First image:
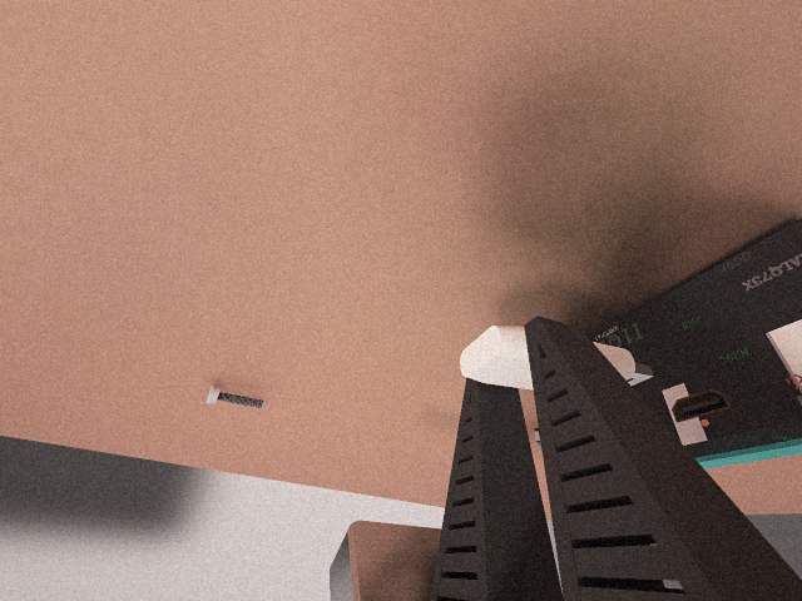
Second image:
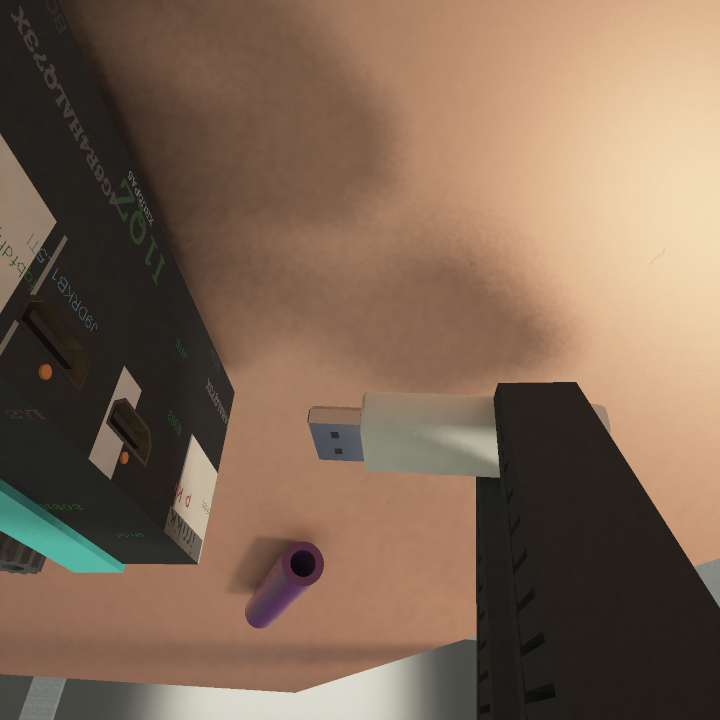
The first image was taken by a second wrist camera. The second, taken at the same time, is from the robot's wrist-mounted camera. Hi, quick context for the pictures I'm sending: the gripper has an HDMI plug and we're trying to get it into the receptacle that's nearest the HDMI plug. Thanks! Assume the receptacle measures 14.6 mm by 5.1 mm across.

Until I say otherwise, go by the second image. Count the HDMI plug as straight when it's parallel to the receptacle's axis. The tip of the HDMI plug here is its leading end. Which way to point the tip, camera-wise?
Toward the camera.
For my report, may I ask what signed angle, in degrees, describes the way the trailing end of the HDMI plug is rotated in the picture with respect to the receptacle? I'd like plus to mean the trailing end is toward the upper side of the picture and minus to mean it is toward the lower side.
-2.9°
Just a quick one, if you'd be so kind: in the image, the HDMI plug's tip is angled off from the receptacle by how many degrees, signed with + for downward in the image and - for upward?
-2.9°
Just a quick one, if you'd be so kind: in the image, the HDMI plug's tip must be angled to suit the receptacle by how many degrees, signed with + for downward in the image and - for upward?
+2.9°
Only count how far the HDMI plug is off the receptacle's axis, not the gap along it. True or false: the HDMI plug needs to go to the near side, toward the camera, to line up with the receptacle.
True
